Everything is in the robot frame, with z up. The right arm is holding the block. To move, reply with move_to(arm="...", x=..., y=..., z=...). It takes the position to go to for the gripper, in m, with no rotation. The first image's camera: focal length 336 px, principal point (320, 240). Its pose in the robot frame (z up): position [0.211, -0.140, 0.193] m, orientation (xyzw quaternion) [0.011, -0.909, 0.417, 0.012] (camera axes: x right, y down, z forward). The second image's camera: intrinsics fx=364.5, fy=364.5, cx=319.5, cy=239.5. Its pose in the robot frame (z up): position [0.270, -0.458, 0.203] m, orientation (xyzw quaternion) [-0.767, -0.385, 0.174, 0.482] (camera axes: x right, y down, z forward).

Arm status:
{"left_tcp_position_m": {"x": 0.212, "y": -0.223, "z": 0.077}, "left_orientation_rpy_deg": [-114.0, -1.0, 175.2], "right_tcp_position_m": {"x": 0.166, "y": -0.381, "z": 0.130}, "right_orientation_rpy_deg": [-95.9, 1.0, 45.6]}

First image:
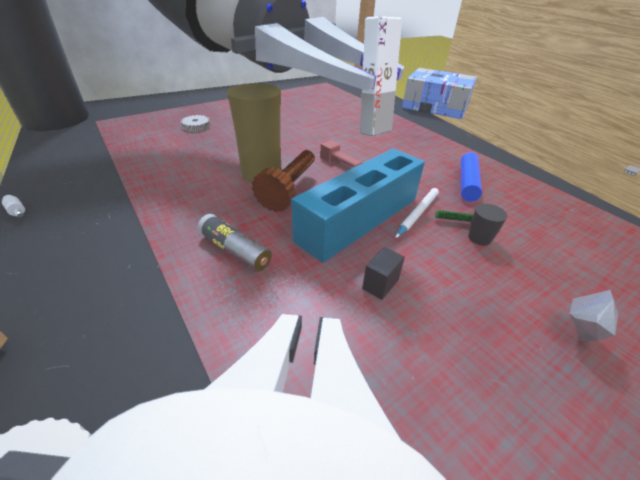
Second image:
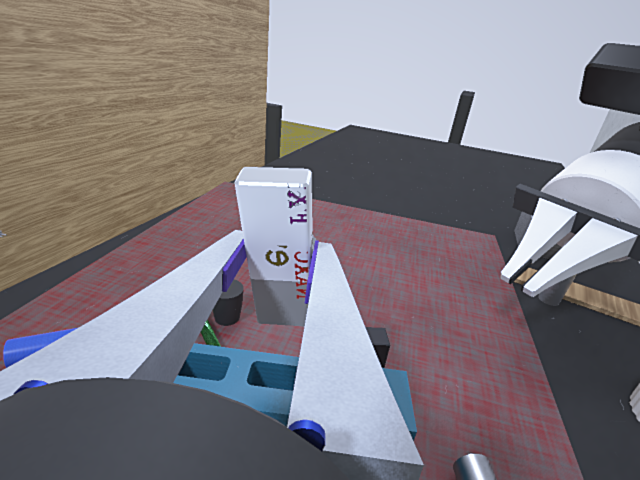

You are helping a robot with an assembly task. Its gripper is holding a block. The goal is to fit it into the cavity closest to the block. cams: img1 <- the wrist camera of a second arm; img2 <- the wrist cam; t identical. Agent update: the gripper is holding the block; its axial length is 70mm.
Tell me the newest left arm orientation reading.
[-114.0, -1.0, 175.2]
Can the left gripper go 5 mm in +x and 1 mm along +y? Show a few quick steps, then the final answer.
Now at {"x": 0.212, "y": -0.223, "z": 0.077}
Move by {"x": 0.005, "y": 0.001, "z": 0.000}
x: 0.212 + 0.005 = 0.217
y: -0.223 + 0.001 = -0.222
z: 0.077 + 0.000 = 0.077
So: move_to(arm="left", x=0.217, y=-0.222, z=0.077)
